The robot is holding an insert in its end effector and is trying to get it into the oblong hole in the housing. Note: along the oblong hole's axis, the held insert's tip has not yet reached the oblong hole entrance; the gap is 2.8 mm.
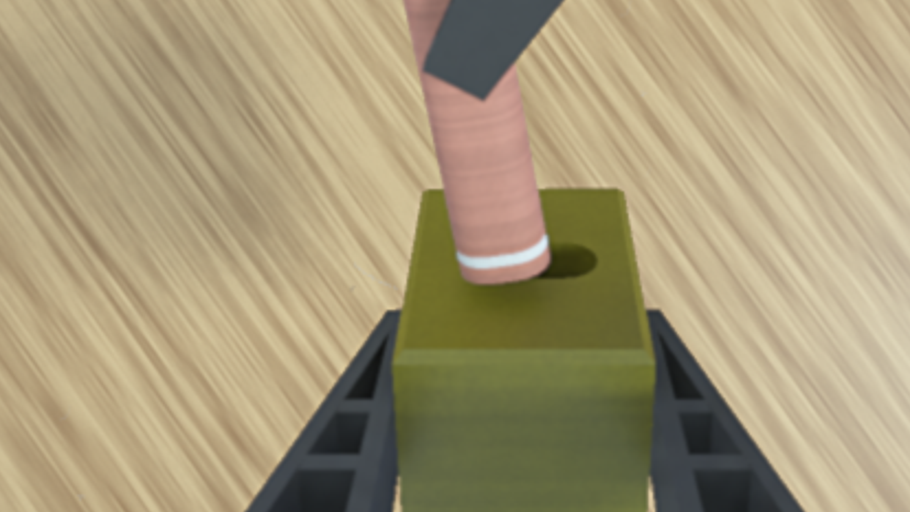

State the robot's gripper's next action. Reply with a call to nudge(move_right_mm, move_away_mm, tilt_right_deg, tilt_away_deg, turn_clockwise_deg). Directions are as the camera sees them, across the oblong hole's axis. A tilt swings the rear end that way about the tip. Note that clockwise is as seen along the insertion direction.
nudge(6.4, 5.5, 9, 1, 0)
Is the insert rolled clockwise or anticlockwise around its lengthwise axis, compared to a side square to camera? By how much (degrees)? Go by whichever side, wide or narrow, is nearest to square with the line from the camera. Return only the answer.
Clockwise, 6.6°
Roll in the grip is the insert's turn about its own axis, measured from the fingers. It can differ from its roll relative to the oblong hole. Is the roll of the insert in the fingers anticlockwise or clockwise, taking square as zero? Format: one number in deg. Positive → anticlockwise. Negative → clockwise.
-0.1
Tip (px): (505, 263)
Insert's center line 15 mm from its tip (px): (486, 166)
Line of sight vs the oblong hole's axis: 58.7°
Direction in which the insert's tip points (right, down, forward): [0.16, 0.90, 0.40]
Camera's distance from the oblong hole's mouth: 16.0 cm
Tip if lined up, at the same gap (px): (551, 242)
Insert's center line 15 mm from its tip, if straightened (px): (504, 164)
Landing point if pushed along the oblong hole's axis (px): (505, 280)
